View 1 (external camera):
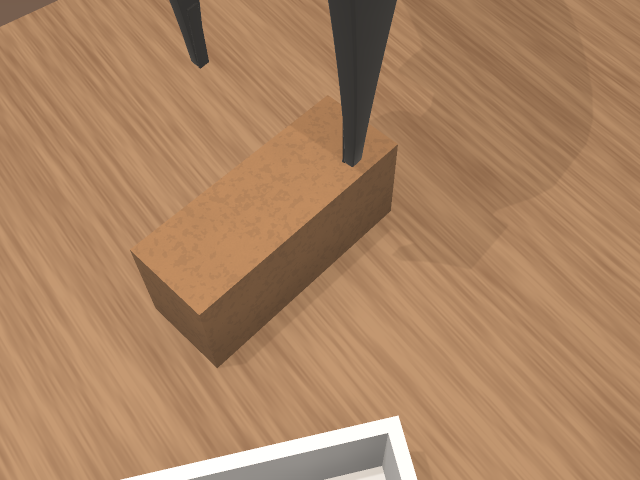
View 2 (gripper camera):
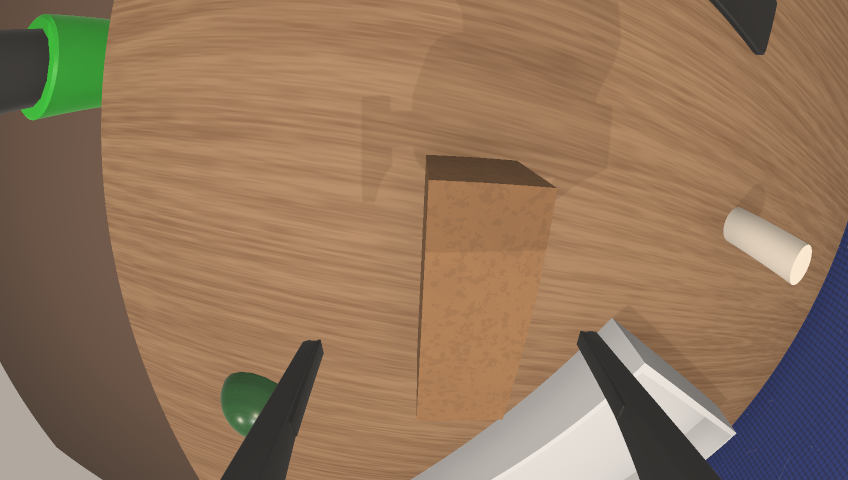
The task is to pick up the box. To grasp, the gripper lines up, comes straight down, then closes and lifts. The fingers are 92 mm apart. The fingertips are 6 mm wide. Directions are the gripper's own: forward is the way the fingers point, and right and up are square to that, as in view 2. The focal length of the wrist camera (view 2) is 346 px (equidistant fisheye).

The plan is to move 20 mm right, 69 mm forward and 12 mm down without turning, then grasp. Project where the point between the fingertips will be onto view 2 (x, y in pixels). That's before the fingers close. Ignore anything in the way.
[480, 277]

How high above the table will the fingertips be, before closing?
27 mm

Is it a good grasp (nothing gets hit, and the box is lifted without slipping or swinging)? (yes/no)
yes

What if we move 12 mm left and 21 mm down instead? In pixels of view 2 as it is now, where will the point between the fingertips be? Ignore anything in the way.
[421, 388]

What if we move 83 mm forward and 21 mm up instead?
[441, 211]

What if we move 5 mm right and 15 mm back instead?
[474, 375]

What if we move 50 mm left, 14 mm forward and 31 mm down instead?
[334, 379]
